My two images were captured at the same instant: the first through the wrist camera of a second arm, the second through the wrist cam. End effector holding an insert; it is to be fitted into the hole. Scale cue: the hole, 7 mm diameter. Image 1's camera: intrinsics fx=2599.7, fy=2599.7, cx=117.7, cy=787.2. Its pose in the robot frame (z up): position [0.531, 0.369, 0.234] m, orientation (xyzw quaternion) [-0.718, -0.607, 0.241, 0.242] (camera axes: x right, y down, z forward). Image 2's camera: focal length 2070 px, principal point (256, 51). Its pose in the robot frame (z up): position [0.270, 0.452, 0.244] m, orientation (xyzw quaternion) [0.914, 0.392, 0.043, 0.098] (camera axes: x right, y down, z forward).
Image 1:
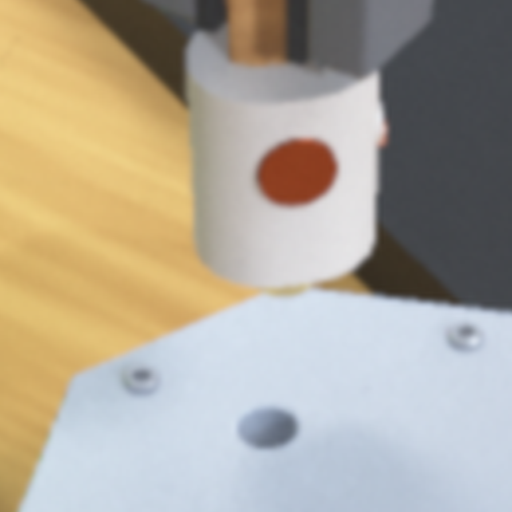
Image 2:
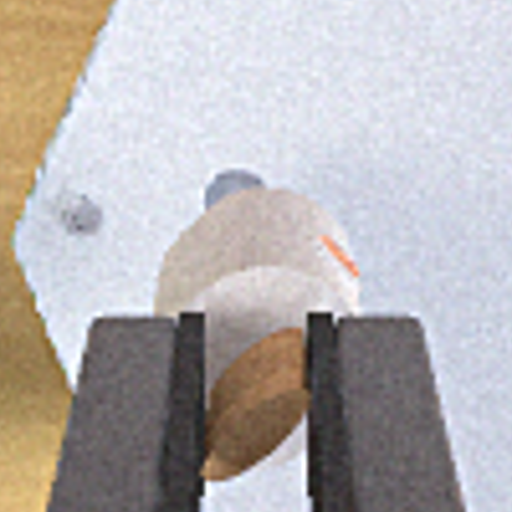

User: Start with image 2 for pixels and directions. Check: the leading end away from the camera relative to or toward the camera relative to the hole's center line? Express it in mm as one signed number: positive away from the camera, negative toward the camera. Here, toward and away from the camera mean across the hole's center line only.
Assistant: -1
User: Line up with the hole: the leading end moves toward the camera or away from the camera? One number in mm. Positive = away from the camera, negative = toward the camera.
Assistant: 1
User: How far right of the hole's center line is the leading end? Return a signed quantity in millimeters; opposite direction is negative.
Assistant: 2
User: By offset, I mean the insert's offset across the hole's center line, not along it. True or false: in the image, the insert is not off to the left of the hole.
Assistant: True
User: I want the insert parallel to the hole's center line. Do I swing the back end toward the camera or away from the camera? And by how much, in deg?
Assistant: toward, 0.6°
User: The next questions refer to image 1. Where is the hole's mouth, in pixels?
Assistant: (267, 425)
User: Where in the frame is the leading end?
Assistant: (283, 279)
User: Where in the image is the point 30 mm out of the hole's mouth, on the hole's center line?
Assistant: (264, 211)
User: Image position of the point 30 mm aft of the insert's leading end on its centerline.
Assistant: (281, 39)
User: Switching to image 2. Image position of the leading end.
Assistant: (254, 260)
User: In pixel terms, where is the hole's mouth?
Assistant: (236, 202)
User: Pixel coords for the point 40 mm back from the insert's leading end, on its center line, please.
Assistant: (256, 427)
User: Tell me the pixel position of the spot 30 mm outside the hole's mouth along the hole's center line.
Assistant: (233, 295)
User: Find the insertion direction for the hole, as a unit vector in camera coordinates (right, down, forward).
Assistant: [0.00, -0.21, 0.98]
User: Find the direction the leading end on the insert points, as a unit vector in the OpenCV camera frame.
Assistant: [0.00, -0.22, 0.97]
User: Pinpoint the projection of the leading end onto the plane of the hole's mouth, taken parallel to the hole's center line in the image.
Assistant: (254, 196)
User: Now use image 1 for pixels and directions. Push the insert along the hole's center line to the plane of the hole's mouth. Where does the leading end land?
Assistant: (284, 428)
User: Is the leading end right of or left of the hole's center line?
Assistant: right
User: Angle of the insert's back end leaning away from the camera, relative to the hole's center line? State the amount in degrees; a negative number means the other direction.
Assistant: -0.6
